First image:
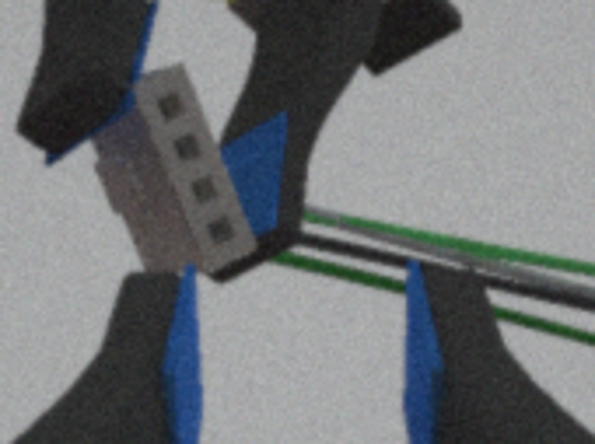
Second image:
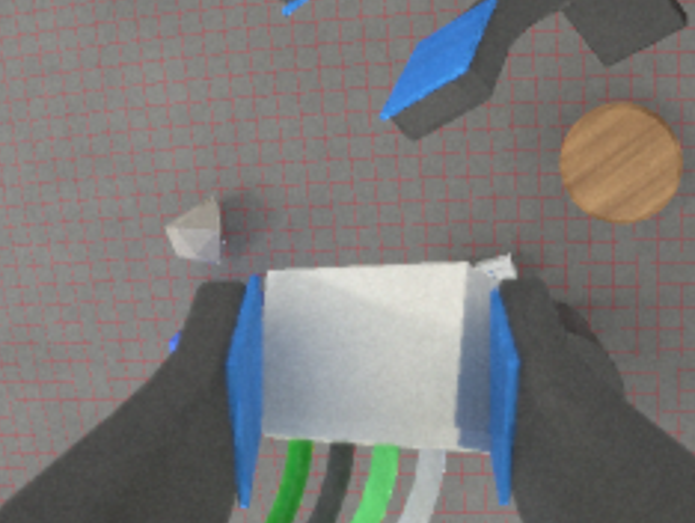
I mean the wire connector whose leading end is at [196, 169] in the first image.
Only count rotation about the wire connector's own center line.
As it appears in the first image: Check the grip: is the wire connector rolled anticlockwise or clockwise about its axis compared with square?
clockwise
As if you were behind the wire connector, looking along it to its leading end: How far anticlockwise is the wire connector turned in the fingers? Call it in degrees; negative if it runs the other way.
32
